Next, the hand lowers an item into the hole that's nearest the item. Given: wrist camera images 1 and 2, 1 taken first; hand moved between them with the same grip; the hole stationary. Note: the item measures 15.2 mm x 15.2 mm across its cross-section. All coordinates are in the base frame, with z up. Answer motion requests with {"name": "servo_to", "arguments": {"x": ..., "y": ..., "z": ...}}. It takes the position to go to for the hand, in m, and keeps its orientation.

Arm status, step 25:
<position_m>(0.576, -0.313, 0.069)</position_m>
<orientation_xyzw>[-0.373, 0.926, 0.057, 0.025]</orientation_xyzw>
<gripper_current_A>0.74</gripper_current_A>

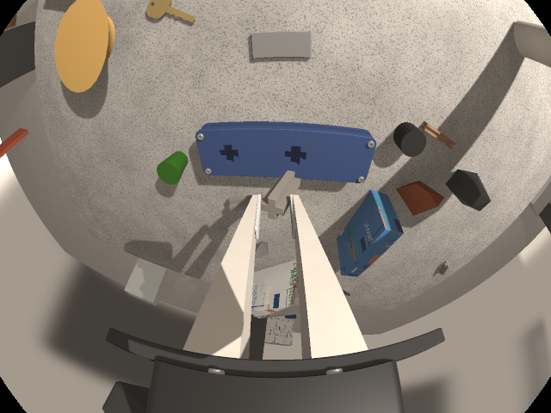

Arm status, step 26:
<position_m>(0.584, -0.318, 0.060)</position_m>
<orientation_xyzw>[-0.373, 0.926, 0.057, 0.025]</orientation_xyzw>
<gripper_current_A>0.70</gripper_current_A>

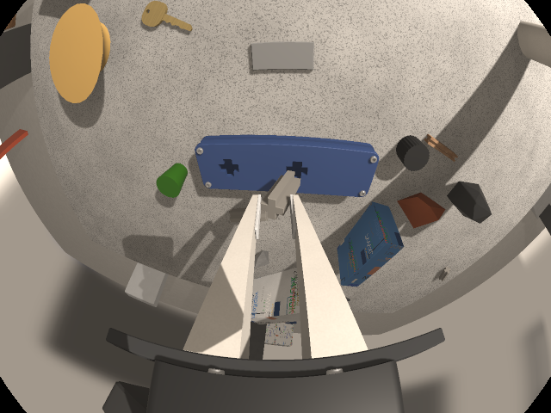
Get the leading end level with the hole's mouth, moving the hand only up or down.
{"name": "servo_to", "arguments": {"x": 0.584, "y": -0.318, "z": 0.047}}
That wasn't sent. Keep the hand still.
{"name": "servo_to", "arguments": {"x": 0.584, "y": -0.318, "z": 0.060}}
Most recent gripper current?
0.70 A
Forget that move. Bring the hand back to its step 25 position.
{"name": "servo_to", "arguments": {"x": 0.576, "y": -0.313, "z": 0.069}}
